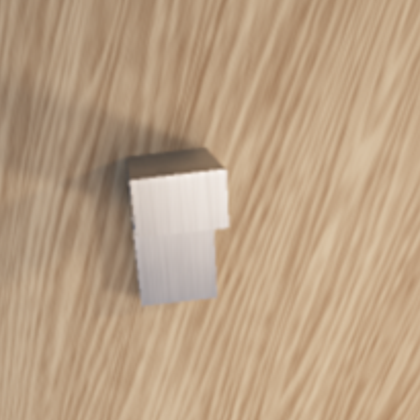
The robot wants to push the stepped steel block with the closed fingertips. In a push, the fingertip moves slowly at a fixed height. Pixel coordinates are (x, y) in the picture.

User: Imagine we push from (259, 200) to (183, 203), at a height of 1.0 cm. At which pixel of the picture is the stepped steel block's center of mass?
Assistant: (173, 210)

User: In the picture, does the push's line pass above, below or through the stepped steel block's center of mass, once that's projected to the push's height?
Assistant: Through it

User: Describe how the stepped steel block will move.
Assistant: It slides along with almost no turn.
